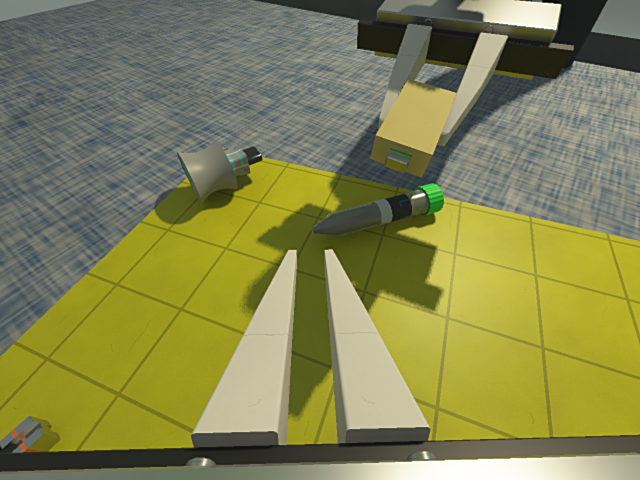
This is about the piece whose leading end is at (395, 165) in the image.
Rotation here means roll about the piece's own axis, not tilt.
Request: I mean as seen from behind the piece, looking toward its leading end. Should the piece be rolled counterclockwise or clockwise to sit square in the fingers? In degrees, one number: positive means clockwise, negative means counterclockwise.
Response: 7
